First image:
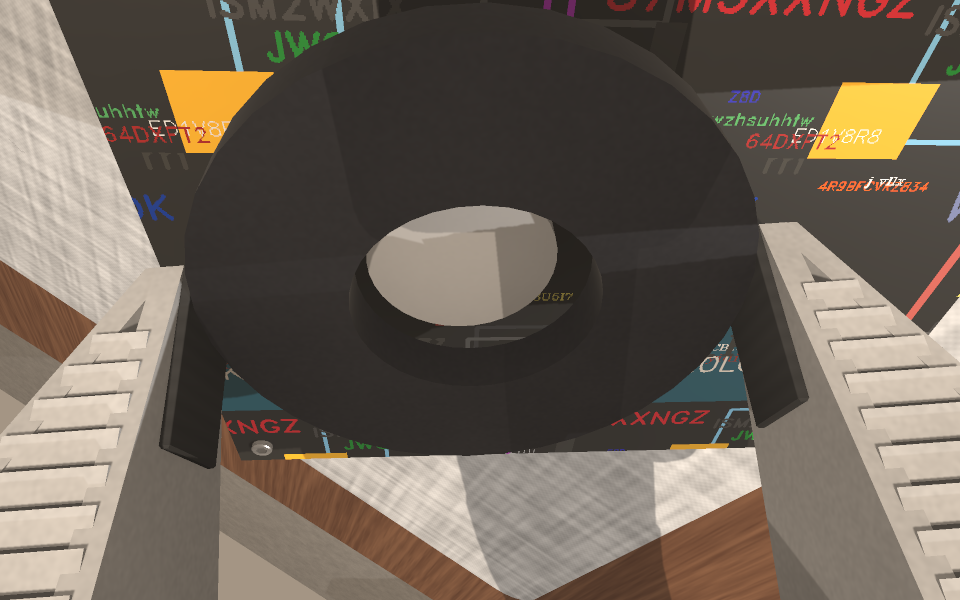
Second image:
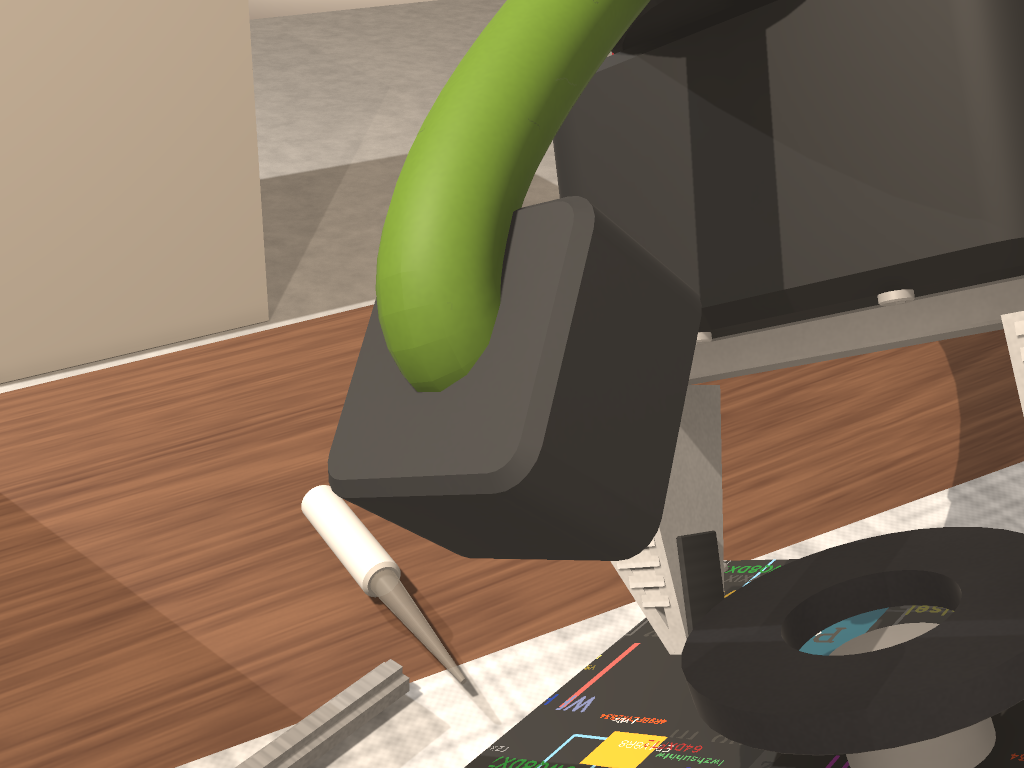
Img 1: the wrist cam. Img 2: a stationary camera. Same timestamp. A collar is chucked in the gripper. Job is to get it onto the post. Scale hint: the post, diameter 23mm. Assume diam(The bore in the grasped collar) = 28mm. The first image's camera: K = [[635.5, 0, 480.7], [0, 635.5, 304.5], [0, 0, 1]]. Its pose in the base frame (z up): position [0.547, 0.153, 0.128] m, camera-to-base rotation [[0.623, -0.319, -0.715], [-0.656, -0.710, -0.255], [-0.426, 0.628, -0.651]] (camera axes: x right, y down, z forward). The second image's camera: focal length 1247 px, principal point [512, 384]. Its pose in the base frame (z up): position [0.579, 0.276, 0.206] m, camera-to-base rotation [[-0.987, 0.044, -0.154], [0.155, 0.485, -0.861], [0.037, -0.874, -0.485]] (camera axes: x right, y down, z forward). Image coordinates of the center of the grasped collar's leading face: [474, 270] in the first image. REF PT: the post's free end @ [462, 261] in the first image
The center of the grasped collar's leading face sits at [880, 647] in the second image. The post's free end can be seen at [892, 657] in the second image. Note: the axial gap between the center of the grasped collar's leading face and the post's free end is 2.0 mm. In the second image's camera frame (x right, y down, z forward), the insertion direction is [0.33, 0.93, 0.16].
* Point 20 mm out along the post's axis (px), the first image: [469, 395]
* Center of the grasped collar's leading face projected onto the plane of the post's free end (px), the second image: [884, 658]
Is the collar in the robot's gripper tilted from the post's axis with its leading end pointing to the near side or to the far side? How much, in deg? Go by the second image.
0°
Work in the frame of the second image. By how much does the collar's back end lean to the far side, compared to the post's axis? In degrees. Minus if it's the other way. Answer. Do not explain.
0
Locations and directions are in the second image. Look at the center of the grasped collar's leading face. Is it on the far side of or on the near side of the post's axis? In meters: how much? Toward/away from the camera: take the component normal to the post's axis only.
Far side, 0.0004 m
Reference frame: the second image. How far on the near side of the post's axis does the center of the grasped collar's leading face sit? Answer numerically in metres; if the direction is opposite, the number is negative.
-0.0004
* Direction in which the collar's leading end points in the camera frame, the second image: [0.33, 0.93, 0.16]
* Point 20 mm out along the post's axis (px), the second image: [856, 541]
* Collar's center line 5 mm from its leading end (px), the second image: [871, 618]
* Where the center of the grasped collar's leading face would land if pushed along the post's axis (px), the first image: [473, 258]
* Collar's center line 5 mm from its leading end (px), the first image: [476, 299]
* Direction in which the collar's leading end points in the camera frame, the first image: [-0.06, -0.71, 0.70]
